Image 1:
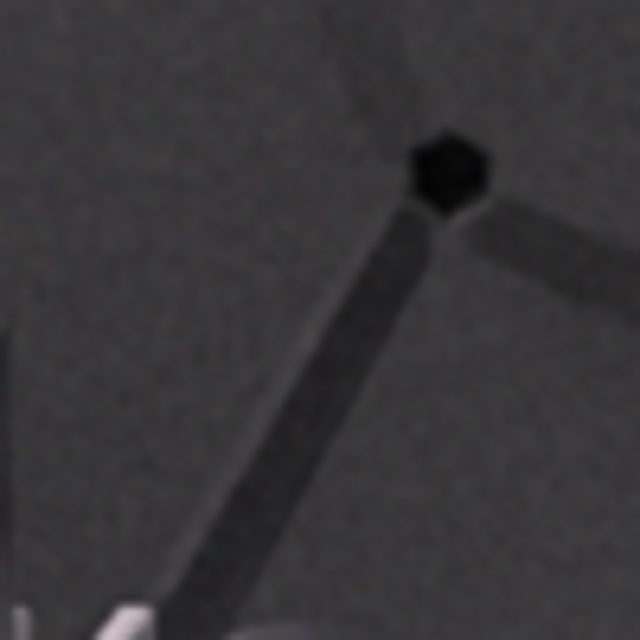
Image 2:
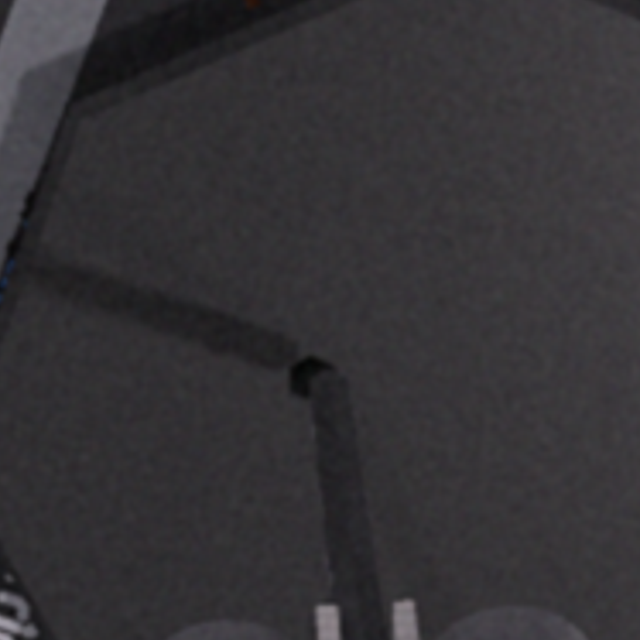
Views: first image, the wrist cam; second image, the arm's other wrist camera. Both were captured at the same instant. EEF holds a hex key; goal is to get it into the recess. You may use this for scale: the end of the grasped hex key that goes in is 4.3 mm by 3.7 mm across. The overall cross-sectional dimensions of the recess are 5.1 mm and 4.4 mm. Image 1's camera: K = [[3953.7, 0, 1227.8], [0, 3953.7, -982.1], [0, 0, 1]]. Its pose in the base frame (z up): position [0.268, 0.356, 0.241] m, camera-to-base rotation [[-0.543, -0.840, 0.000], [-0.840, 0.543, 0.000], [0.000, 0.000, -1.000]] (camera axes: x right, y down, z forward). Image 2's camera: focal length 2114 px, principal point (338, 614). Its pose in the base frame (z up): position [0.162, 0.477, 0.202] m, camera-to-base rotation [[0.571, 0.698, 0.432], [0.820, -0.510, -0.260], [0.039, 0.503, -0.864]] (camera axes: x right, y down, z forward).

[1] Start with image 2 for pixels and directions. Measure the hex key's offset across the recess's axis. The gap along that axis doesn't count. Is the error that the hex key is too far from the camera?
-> No
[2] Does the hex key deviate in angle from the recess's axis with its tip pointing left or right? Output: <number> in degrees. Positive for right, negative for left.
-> -1
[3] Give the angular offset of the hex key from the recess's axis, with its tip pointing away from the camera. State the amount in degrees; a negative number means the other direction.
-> 5
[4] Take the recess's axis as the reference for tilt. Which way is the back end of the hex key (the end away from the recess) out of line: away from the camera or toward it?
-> Toward it
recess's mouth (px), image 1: (449, 177)
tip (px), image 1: (401, 236)
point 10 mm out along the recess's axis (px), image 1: (414, 229)
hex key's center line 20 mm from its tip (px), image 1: (317, 384)
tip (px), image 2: (328, 388)
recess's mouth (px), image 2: (310, 380)
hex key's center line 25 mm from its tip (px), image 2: (340, 484)
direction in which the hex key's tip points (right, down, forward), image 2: [-0.05, -0.43, 0.90]
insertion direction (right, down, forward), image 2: [-0.04, -0.50, 0.86]
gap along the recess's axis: 5.9 mm
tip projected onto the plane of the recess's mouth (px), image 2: (326, 364)
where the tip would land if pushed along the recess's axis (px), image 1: (421, 206)
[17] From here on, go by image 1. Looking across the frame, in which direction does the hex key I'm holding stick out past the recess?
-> To the left.
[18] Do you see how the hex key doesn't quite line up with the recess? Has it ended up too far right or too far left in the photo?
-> It's ended up too far left.
